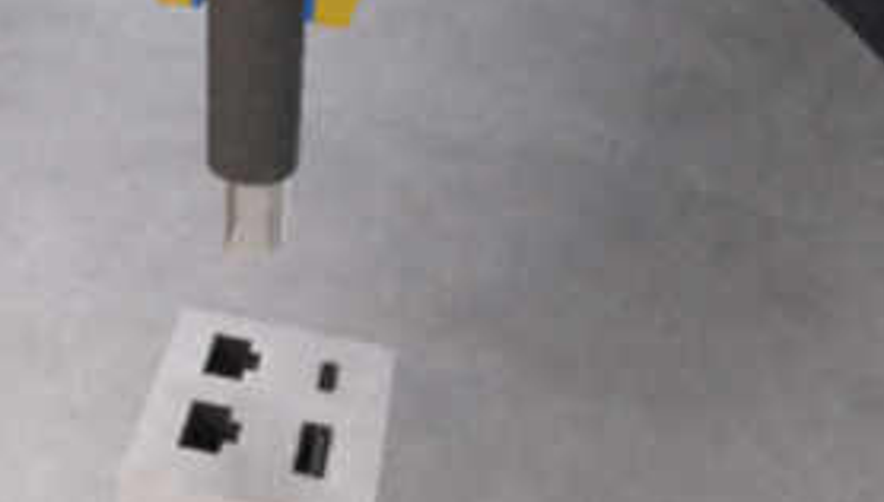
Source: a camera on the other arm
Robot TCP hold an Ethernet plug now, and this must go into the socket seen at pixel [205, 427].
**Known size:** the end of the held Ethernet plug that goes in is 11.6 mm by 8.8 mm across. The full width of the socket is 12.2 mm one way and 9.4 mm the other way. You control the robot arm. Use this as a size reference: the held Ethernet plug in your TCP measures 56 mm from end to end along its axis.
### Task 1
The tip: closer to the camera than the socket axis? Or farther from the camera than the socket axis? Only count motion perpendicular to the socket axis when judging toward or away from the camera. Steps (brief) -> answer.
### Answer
Tip at (250,241), socket at (205,427)
Gap along the axis ≈ 23.4 mm
Pushed straight in, it lands at (238,350)
Its miss has a component of 80.1 px farther from the camera
Scale that way ≈ 3.76 px/mm
Offset = 80.1 / 3.76 = 21.3 mm
Final answer: Farther
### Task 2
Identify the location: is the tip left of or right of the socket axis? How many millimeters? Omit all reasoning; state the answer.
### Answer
4.1 mm right
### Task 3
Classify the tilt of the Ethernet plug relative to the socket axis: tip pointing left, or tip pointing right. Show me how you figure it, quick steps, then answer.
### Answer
Tip at (250,241)
30 mm back along its center line: (255,77)
If it were straight, that would be at (269,78)
The difference has a component of 13.8 px left
At about 6.67 px/mm, that's 13.8 / 6.67 = 2.1 mm
Its top leans asin(2.1 / 30) = 4° that way, so its tip points right
Final answer: Right
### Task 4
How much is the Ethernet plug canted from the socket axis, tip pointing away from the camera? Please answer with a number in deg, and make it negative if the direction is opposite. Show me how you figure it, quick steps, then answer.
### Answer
If it were straight, the Ethernet plug would be seen about 57° from end-on
It's seen about 58° from end-on
Its top leans 58 - 57 = 1° farther from the camera, so its tip points closer to the camera
Final answer: -1
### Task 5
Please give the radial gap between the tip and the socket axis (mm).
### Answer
21.7
